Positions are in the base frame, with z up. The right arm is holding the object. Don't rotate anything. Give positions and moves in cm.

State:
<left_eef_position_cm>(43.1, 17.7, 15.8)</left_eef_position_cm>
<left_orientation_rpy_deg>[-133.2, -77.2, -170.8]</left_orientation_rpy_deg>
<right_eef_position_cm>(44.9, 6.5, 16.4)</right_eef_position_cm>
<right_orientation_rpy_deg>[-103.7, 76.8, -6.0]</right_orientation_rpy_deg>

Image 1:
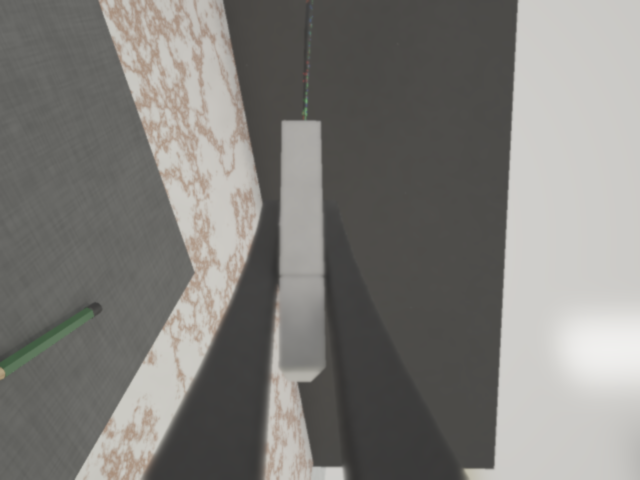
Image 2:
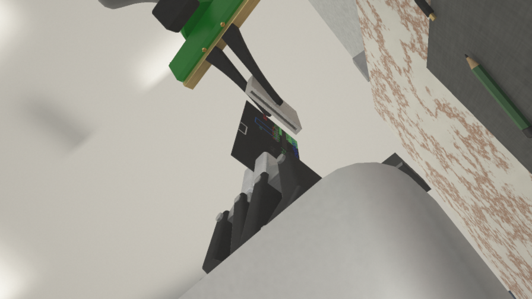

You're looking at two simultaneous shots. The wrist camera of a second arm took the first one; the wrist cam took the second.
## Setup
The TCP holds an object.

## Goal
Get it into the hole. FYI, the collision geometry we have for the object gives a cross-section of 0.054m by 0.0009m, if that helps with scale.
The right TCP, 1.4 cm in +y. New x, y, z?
(44.9, 7.9, 16.4)
